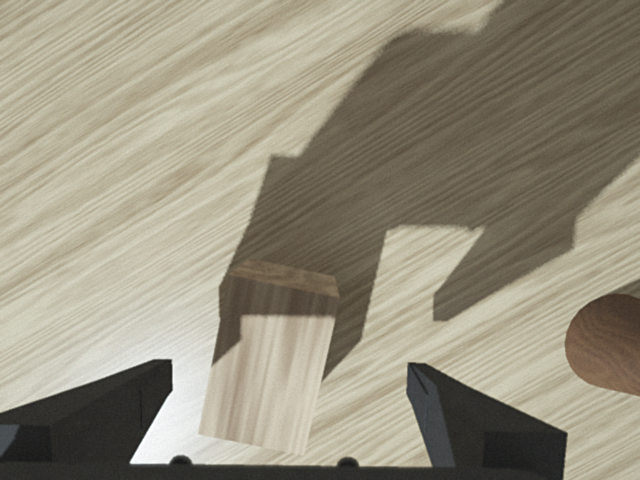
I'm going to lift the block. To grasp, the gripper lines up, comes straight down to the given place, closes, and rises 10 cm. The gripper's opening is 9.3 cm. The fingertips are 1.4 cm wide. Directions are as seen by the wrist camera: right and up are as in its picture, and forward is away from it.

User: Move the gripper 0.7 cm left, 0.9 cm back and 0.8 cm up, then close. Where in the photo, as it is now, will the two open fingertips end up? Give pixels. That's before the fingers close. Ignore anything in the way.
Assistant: (144, 363) and (395, 366)

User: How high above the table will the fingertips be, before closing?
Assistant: 3.4 cm

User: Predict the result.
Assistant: It's held firmly, and lifts cleanly.
